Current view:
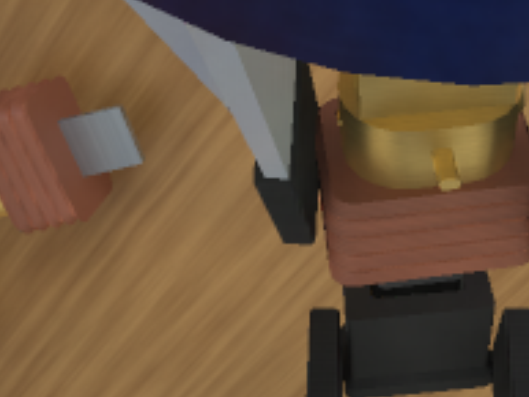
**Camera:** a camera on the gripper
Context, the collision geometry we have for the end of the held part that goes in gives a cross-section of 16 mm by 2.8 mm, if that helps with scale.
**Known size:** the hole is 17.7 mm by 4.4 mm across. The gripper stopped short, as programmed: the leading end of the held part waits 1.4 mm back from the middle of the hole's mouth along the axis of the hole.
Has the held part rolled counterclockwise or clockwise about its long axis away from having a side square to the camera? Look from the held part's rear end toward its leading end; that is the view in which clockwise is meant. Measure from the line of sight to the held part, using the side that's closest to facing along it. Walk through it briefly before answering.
Across its leading end, its midline runs from [380, 283] to [459, 274]
Square to the camera, that would run from [380, 277] to [460, 280]
So it's rolled about 12° counterclockwise
So: counterclockwise
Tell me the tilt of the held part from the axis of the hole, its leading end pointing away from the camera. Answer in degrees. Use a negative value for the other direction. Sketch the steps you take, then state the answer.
If it were straight, the held part would be seen about 42° from end-on
It's seen about 38° from end-on
Its rear end leans 42 - 38 = 4° toward the camera, so its leading end points away from the camera
So: 4
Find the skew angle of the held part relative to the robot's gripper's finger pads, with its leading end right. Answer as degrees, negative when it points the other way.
0
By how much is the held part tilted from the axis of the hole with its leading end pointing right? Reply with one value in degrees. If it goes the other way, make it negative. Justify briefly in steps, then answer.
Leading end at [420, 278]
30 mm back along its center line: [425, 164]
If it were straight, that would be at [424, 155]
The difference has a component of 1.8 px right
At about 6.17 px/mm, that's 1.8 / 6.17 = 0.3 mm
Its rear end leans asin(0.3 / 30) = 1° that way, so its leading end points left
So: -1
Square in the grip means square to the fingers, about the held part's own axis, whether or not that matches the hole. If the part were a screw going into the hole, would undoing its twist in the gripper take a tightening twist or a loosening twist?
It would take a tightening twist of 11 degrees.
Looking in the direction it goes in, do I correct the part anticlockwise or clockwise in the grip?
clockwise
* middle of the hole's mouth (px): [416, 284]
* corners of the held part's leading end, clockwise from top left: [379, 278], [458, 268], [461, 279], [381, 289]
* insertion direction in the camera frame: [0.00, 0.68, 0.73]
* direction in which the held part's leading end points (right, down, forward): [-0.01, 0.62, 0.78]
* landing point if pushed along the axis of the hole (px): [420, 283]
